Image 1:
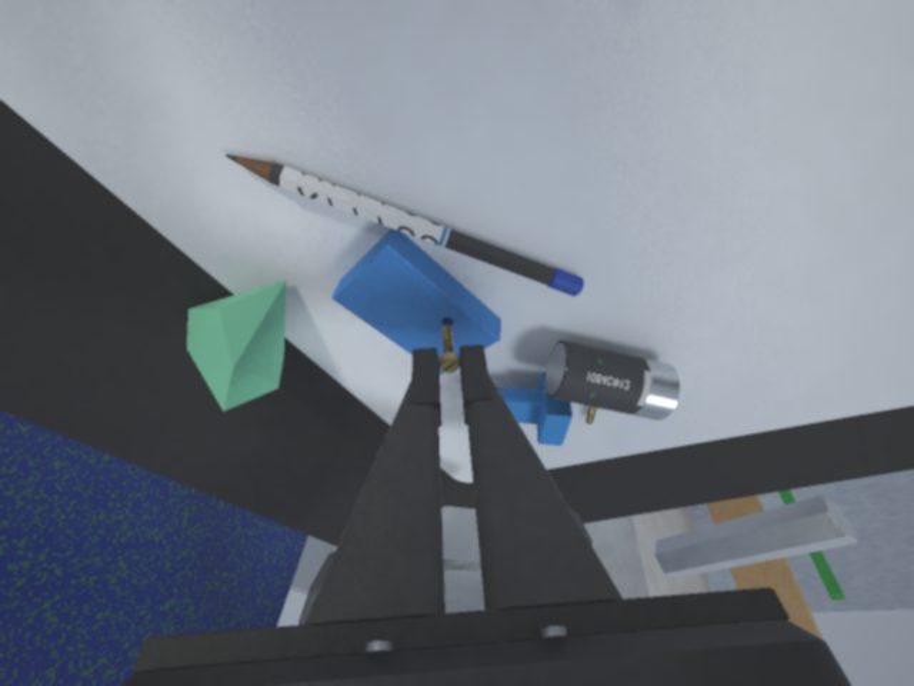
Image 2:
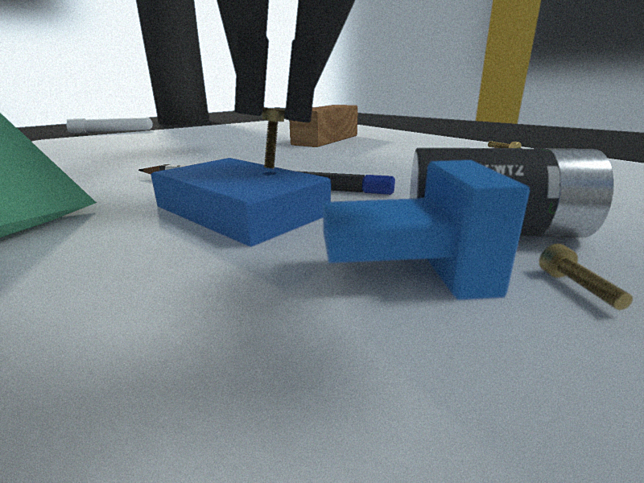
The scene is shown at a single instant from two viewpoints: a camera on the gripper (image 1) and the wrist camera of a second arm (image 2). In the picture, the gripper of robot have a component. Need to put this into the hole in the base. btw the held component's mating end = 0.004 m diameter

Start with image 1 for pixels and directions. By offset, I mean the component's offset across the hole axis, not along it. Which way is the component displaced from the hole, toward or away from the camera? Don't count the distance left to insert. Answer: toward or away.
away

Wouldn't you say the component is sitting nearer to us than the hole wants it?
No

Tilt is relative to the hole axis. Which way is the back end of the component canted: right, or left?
It's canted right.

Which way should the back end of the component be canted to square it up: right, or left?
It should be canted left.

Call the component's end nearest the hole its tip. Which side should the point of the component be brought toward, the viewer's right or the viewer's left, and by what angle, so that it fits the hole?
The viewer's right, 9°
